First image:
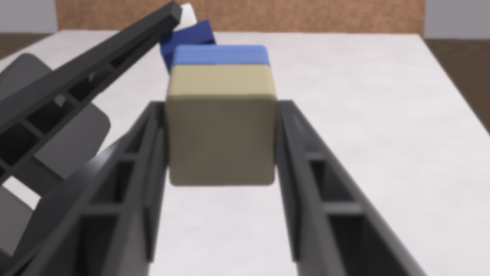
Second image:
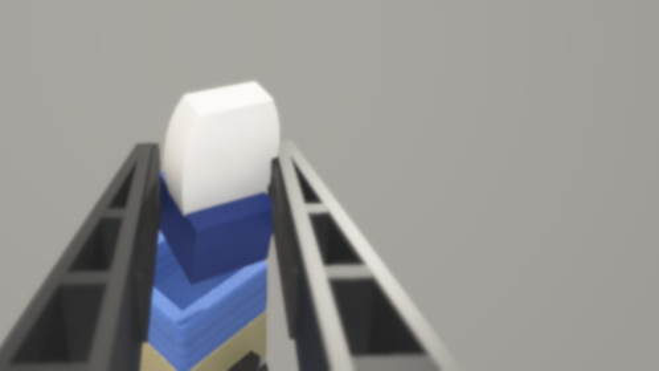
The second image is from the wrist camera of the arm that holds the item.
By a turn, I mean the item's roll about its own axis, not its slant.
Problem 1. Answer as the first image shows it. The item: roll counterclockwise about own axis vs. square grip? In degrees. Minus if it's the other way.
-26.4
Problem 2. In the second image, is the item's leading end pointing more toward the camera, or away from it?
Away
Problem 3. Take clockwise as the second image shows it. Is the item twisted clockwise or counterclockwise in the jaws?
Counterclockwise
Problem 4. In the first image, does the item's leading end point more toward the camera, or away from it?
Toward
